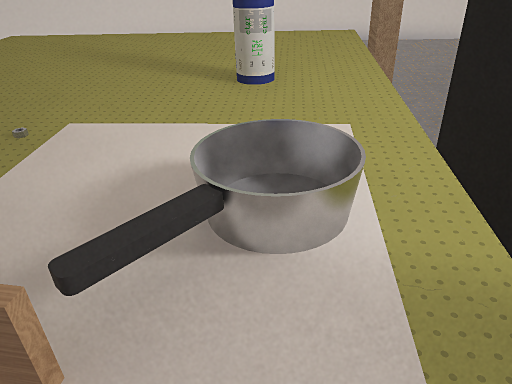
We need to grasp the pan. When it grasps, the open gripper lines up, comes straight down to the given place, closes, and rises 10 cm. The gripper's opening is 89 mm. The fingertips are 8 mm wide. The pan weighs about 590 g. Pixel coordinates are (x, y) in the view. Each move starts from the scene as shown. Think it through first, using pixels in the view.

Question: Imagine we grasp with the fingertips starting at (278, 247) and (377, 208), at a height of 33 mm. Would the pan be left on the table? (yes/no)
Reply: Way in: clear.
Between the pads: nothing. They close 6 mm to the side of it.
Answer: yes

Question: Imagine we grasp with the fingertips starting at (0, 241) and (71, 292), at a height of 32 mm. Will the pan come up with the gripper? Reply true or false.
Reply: Way in: a finger hits the pan at (57, 270).
Answer: false
